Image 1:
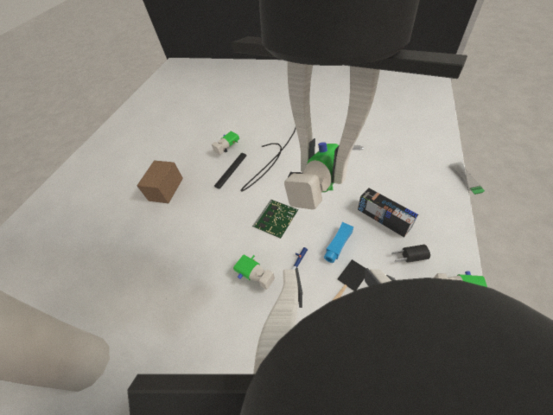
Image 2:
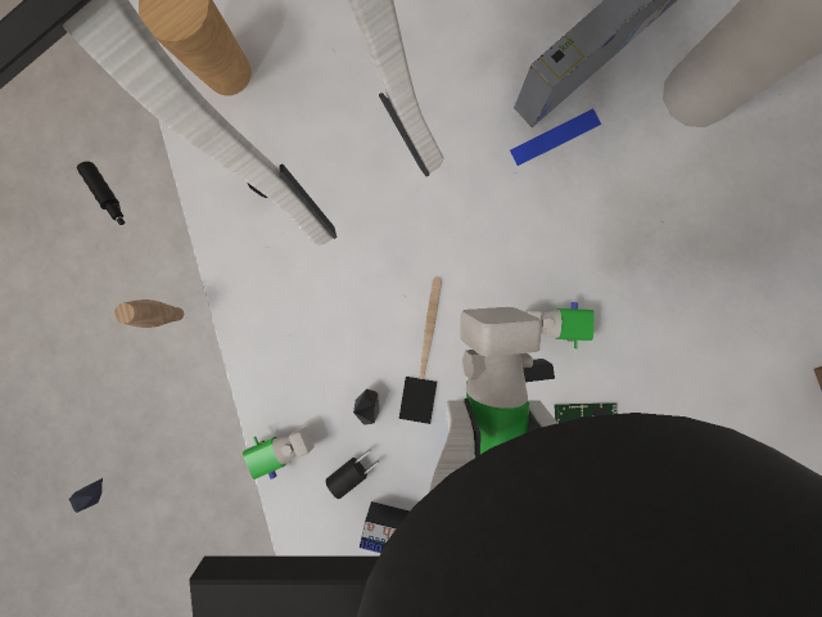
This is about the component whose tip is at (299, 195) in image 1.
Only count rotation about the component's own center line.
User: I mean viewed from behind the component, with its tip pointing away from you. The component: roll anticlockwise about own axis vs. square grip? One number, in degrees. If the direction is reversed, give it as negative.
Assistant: -15
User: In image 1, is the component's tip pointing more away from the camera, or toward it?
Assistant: toward
